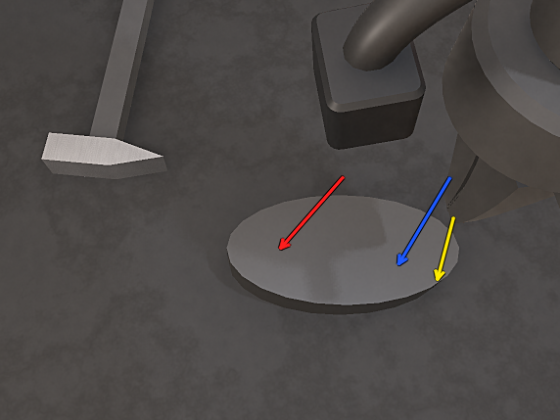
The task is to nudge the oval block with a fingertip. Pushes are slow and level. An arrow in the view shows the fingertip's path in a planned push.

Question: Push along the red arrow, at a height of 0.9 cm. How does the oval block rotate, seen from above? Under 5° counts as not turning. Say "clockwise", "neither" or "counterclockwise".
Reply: counterclockwise
